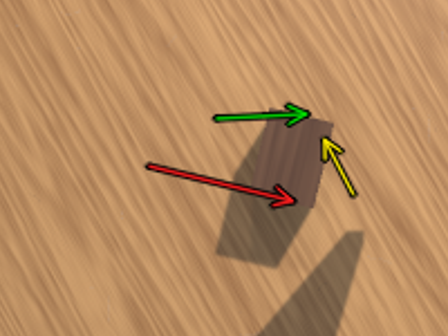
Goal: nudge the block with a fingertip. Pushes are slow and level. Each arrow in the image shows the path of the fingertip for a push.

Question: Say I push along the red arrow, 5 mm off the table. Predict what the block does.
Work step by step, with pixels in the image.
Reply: The push goes from (148, 166) to (292, 200).
In the image, it goes mostly right.
The center of mass is at (292, 159).
The push's line passes below the center of mass.
Pushing right, below the center of mass, turns it counterclockwise.
Answer: It slides, and turns counterclockwise by about 50° (seen from above).
